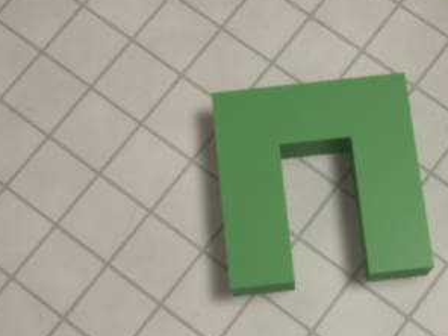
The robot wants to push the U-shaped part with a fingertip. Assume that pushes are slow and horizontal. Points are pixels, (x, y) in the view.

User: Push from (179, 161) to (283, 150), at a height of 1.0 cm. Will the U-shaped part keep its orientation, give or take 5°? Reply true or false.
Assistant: false
